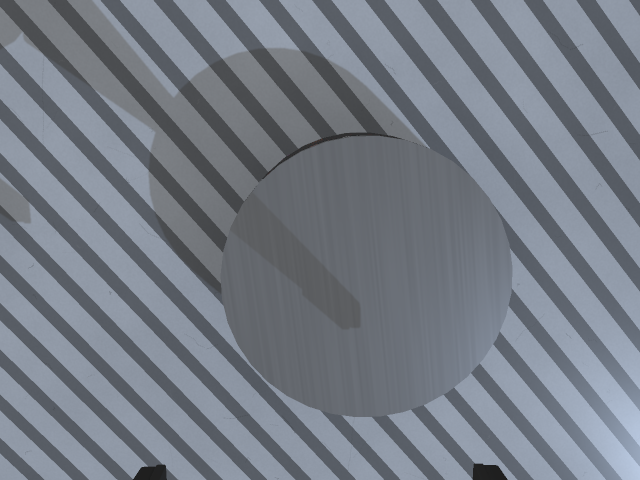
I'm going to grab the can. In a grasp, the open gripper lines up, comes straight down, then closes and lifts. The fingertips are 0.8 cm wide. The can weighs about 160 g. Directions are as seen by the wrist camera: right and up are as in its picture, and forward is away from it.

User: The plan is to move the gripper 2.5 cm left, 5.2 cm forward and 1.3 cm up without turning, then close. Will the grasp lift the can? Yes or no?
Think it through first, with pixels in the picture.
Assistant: Open fingertips: (131, 375) and (355, 374)
Their height above the table: 1.9 cm
Way in: a finger hits the can at (365, 385).
Answer: No
